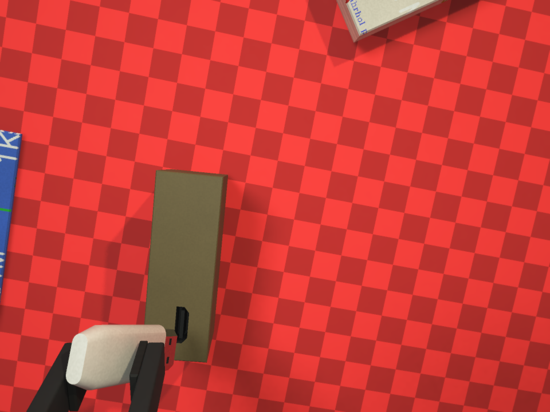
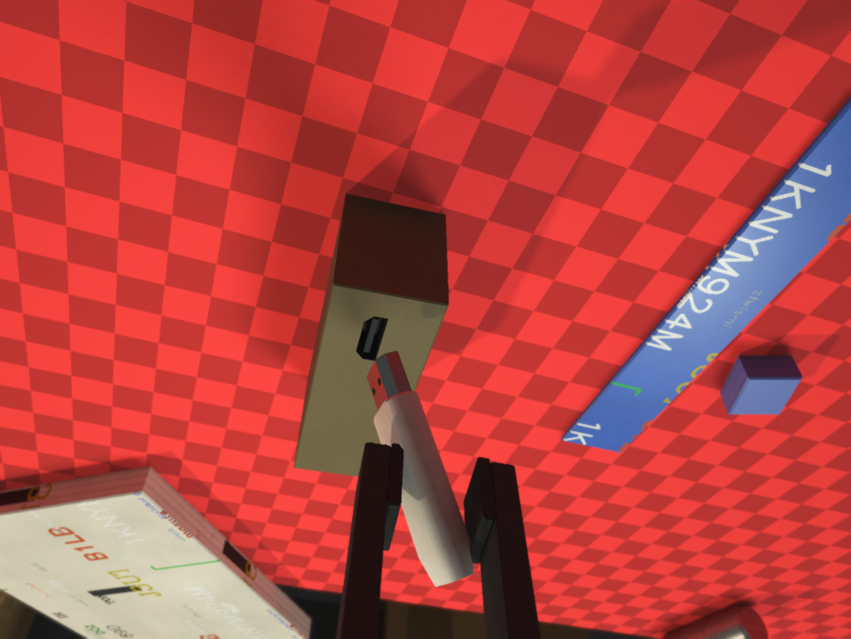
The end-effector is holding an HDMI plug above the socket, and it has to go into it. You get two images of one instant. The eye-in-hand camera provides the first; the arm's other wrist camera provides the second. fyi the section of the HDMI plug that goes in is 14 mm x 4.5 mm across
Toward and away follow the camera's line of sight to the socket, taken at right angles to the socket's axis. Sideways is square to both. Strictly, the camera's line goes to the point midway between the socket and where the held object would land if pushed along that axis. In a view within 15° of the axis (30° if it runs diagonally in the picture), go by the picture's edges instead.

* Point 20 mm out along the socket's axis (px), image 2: [365, 410]
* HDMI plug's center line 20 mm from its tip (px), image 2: [411, 456]
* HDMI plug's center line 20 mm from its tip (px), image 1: [135, 352]
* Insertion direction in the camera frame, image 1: [-0.05, -0.10, 0.99]

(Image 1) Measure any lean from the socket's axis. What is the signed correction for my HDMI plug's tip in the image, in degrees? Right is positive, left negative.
-29°

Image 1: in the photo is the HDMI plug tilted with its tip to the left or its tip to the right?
right
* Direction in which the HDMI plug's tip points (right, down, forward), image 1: [0.34, 0.25, 0.91]
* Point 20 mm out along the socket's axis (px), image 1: [172, 347]
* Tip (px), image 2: [380, 365]
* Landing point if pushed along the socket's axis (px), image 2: [382, 325]
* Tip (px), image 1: [170, 349]
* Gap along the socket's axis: 11 mm

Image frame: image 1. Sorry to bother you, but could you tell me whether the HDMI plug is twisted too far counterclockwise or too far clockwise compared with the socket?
Counterclockwise

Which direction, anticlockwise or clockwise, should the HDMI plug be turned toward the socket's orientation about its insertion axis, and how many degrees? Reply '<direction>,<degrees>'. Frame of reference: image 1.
clockwise,3
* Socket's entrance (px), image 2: [370, 338]
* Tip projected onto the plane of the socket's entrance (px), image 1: [175, 336]

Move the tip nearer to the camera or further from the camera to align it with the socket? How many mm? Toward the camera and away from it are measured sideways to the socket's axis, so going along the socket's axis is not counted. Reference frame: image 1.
Nearer, 5 mm

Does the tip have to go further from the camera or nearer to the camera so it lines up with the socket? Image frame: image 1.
Nearer
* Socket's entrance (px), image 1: [181, 325]

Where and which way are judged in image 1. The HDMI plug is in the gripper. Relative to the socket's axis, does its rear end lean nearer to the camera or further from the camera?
Nearer

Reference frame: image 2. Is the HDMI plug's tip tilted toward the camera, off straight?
Yes.

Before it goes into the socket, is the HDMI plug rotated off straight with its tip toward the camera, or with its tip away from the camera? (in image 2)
It's rotated with its tip toward the camera.

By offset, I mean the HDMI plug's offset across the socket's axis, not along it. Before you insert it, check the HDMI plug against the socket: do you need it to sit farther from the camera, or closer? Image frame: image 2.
Farther
